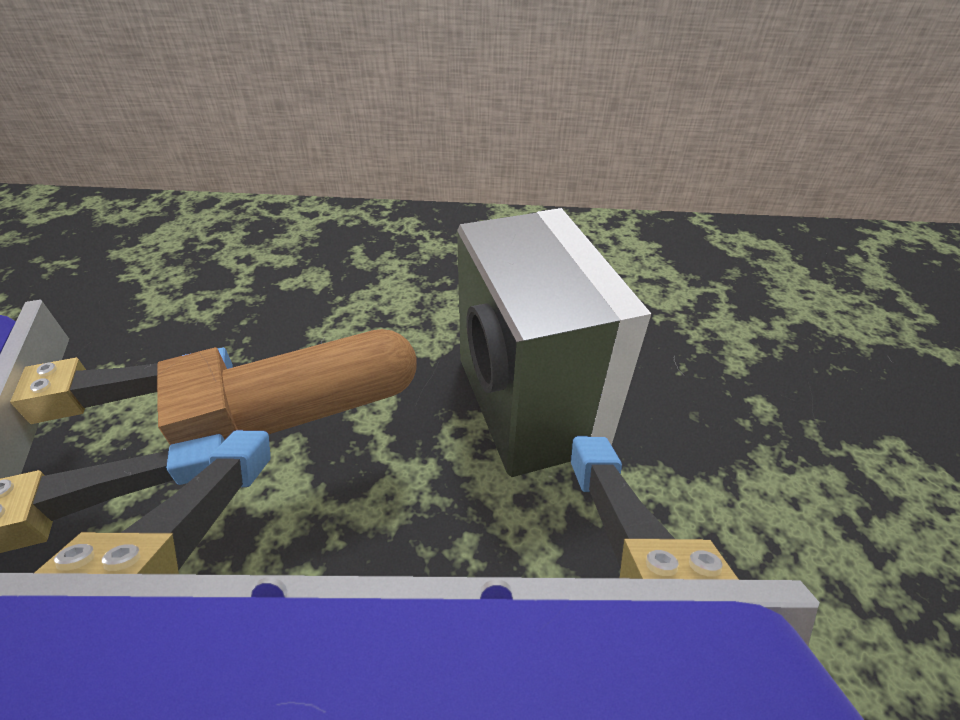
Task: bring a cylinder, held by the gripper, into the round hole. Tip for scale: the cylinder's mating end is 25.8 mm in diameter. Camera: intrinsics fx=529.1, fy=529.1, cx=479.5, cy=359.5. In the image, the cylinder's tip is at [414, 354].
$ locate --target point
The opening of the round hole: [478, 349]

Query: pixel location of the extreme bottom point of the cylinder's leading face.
[416, 360]
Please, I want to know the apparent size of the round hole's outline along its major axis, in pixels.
71 px
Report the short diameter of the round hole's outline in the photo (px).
16 px
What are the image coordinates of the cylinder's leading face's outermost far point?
[413, 354]
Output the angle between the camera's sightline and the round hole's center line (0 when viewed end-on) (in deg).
77°
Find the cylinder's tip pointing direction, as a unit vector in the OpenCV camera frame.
[0.92, -0.28, 0.29]
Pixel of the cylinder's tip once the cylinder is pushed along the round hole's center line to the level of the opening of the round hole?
[474, 341]
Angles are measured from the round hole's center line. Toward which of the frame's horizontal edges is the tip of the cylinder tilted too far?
Toward the top edge
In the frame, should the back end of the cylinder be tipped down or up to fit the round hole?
up
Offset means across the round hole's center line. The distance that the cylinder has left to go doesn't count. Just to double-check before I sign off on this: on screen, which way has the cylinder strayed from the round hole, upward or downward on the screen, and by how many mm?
Upward, 3.4 mm
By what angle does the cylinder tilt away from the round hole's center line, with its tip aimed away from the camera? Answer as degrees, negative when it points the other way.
5
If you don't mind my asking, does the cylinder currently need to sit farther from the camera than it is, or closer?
closer
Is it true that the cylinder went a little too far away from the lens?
Yes
